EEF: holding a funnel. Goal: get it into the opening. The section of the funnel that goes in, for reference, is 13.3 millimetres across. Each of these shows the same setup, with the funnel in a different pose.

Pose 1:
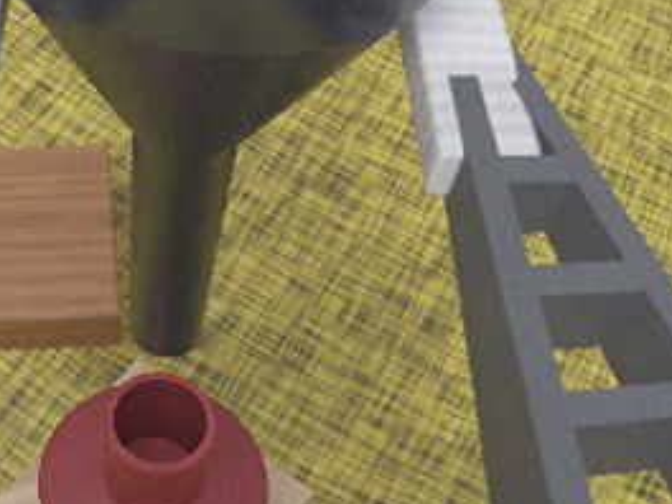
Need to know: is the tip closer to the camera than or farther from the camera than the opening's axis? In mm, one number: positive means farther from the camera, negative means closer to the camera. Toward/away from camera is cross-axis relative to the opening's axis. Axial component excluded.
6.0

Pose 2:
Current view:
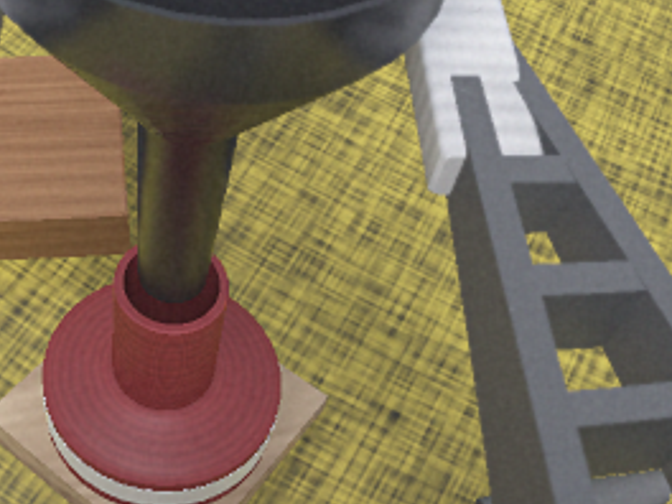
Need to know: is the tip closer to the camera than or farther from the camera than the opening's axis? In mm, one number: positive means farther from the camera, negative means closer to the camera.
0.0

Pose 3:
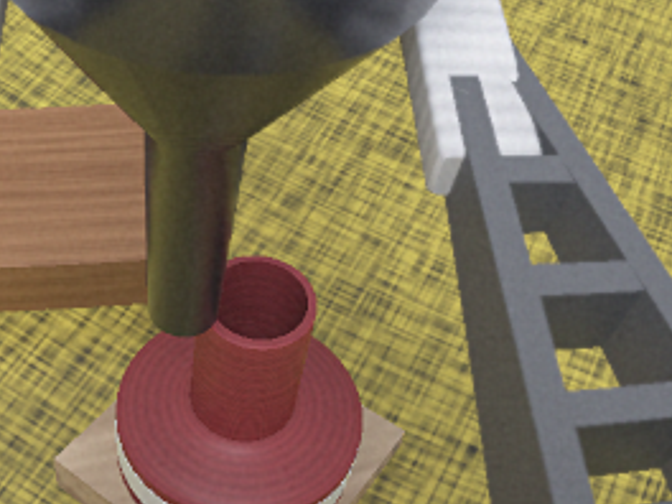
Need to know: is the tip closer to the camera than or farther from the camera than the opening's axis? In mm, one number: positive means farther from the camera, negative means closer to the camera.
-3.6

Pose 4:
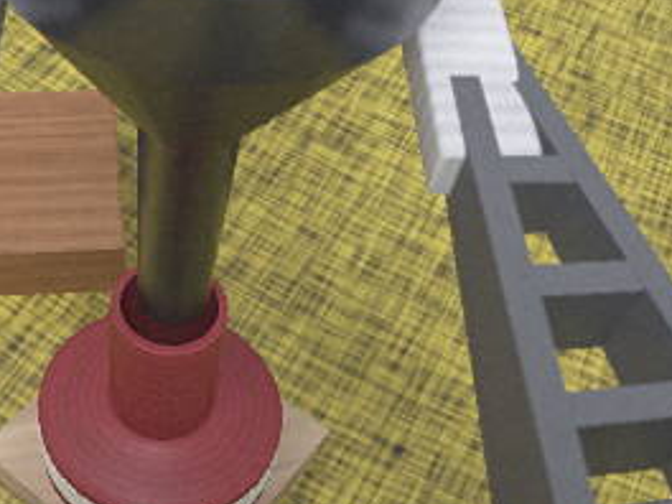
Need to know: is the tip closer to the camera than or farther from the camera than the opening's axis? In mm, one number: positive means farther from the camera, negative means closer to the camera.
0.0

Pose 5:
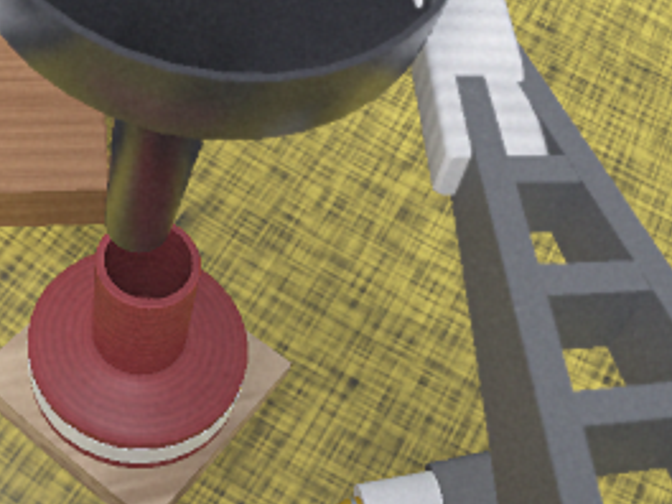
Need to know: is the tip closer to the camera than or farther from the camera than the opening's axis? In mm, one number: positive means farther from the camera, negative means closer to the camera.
-1.4

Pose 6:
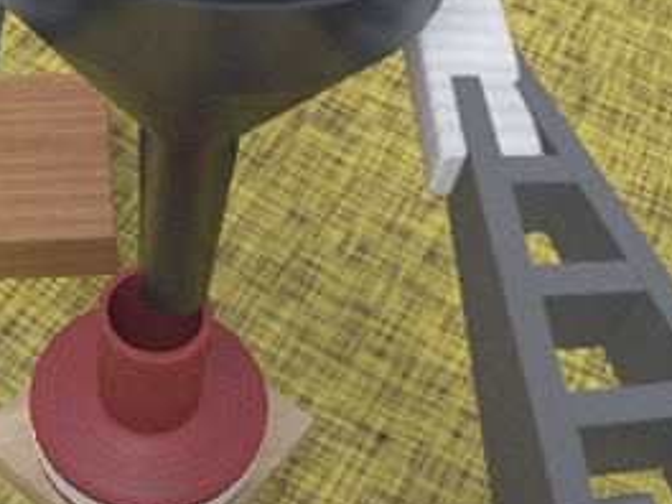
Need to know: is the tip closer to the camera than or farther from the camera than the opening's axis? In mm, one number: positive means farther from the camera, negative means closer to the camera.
1.4

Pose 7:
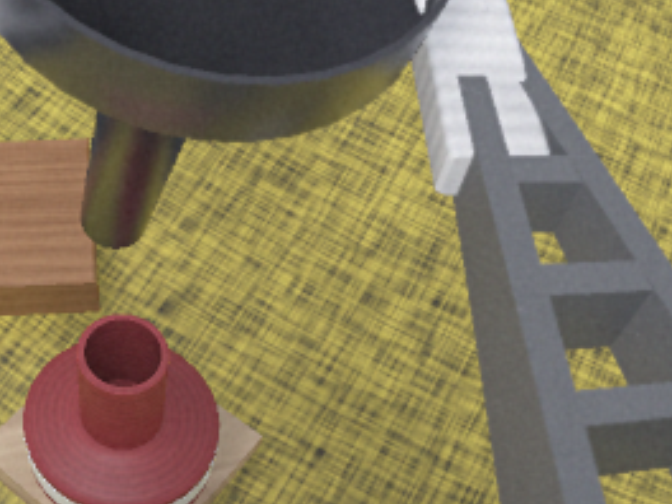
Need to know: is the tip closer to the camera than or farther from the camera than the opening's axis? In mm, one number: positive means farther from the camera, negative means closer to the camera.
-0.9
